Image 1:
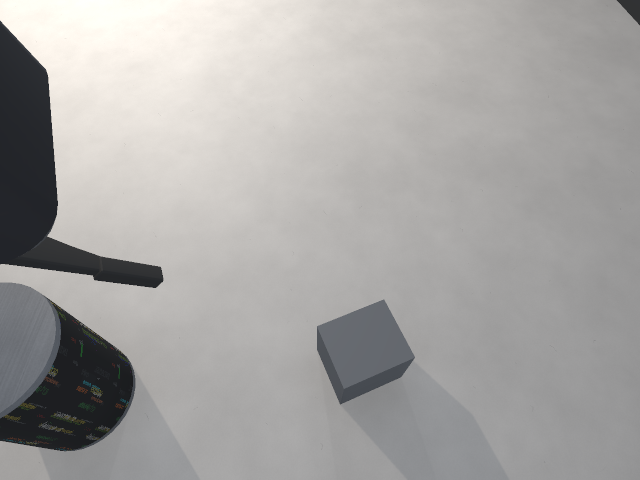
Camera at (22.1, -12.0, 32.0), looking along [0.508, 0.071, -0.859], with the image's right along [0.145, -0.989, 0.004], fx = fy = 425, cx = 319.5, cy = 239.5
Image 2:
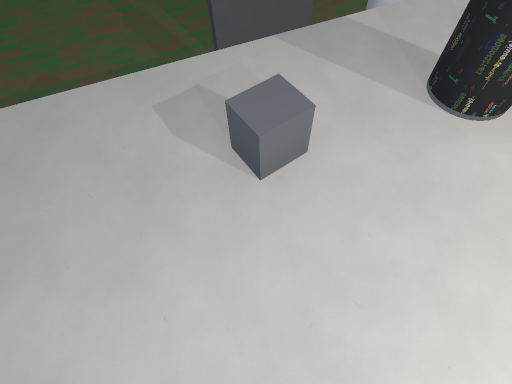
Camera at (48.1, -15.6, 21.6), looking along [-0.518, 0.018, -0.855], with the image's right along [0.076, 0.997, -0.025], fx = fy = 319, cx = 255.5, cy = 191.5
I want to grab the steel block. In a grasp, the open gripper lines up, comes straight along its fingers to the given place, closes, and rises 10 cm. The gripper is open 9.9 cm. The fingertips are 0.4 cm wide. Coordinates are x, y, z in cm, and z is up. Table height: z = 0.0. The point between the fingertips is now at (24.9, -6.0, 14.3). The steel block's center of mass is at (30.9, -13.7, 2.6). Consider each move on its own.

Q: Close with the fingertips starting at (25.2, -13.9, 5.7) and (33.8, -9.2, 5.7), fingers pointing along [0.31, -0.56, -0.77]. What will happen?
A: The fingers miss it, and close on air.

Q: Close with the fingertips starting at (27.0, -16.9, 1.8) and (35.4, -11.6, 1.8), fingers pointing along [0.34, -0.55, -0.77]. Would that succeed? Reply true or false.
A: true

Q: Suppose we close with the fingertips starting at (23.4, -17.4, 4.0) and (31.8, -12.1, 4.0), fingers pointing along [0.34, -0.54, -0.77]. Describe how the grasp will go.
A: A finger hits the steel block on the way in.

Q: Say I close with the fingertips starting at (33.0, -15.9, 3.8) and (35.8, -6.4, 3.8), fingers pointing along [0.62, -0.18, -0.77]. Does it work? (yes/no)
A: no
